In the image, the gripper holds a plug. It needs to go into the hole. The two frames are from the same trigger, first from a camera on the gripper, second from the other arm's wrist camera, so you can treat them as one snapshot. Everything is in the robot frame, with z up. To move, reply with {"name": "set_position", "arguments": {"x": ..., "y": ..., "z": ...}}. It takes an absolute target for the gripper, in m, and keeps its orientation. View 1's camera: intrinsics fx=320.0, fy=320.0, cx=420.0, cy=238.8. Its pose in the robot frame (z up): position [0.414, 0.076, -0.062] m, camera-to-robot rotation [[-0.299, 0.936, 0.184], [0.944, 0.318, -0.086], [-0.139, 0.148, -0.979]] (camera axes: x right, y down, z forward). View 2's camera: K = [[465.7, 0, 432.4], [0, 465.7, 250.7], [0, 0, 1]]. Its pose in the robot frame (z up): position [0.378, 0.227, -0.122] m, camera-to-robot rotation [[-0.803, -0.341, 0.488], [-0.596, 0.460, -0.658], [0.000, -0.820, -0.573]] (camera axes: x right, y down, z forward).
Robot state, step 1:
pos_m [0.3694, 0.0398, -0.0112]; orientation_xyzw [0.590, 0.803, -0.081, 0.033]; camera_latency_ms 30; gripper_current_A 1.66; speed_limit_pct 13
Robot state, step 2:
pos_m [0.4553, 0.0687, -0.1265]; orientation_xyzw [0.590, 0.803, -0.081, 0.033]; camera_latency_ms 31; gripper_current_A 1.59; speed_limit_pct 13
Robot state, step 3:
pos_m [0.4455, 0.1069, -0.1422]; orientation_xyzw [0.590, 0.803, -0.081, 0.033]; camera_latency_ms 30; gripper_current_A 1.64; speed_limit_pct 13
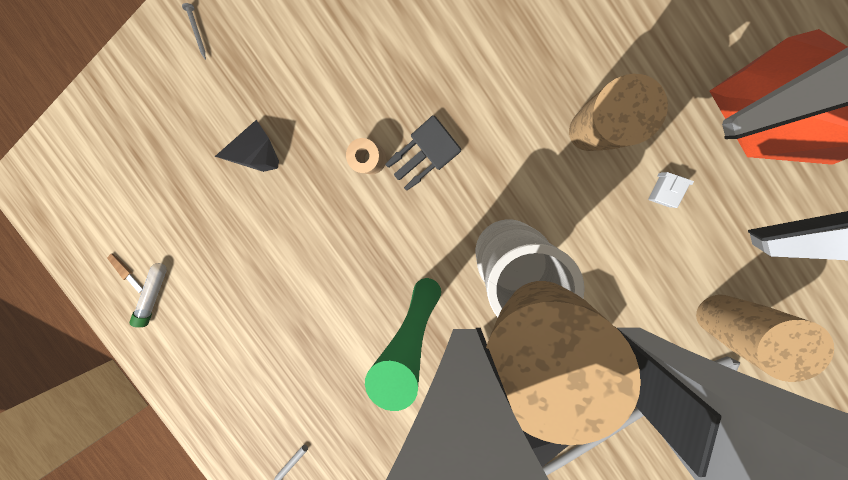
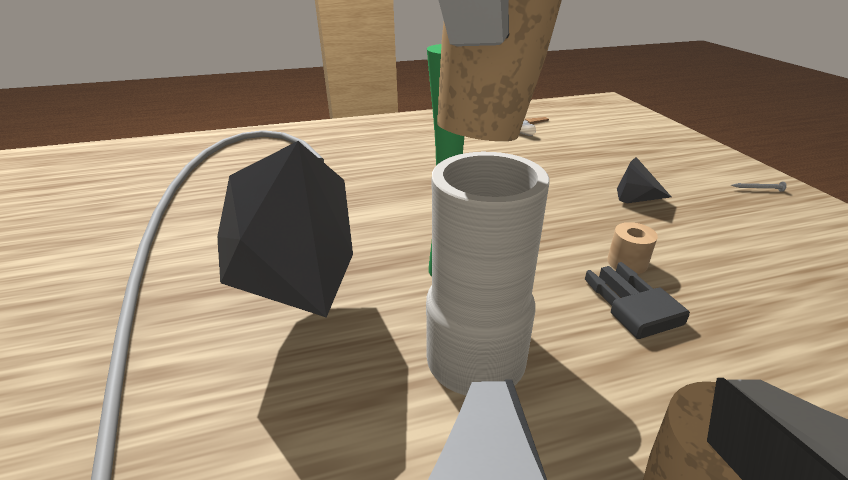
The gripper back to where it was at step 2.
{"name": "set_position", "arguments": {"x": 0.4553, "y": 0.0687, "z": -0.1265}}
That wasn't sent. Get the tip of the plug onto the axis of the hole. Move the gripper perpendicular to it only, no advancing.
{"name": "set_position", "arguments": {"x": 0.4410, "y": 0.1055, "z": -0.1422}}
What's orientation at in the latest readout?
[0.590, 0.803, -0.081, 0.033]
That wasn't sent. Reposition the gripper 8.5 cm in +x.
{"name": "set_position", "arguments": {"x": 0.5305, "y": 0.1069, "z": -0.1422}}
